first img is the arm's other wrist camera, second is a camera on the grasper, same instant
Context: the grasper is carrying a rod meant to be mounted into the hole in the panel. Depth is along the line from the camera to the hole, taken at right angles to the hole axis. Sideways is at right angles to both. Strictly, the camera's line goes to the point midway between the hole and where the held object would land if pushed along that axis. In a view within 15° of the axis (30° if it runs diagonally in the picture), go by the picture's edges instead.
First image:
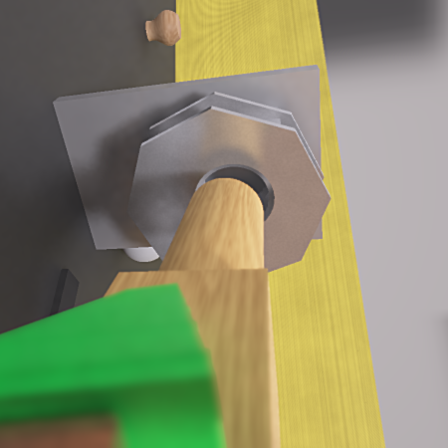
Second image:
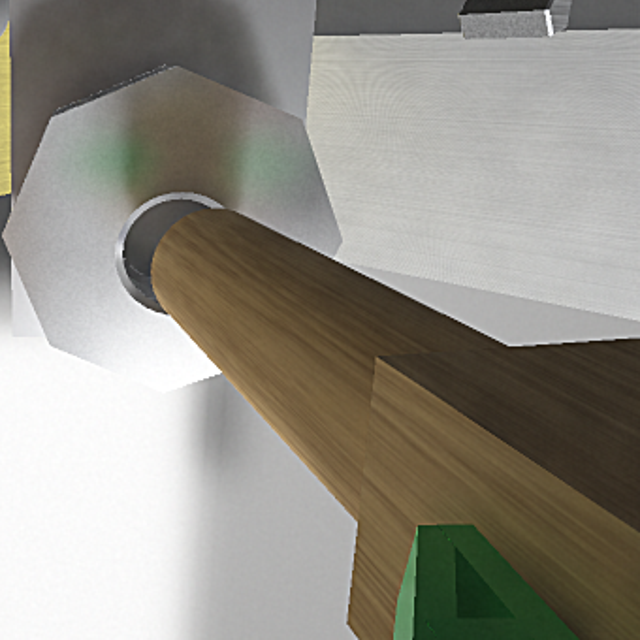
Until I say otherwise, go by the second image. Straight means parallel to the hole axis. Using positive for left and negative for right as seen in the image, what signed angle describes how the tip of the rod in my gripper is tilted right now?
10.0°
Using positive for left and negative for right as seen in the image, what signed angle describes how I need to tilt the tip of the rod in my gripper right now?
-10.0°
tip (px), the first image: (225, 213)
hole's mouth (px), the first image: (234, 199)
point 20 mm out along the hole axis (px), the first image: (232, 227)
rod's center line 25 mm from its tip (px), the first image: (219, 241)
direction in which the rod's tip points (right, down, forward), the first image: [0.20, -0.29, 0.94]
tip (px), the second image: (210, 268)
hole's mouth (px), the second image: (179, 255)
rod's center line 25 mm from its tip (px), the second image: (267, 310)
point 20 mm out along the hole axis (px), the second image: (195, 283)
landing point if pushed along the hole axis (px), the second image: (196, 246)
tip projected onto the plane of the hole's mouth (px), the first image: (227, 191)
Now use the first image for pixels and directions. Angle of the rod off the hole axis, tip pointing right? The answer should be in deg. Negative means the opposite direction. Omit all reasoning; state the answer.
+2.5
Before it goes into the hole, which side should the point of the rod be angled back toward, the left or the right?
It should be angled back toward the left.
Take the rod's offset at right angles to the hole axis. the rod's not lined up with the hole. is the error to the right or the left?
to the left
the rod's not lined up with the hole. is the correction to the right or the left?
to the right
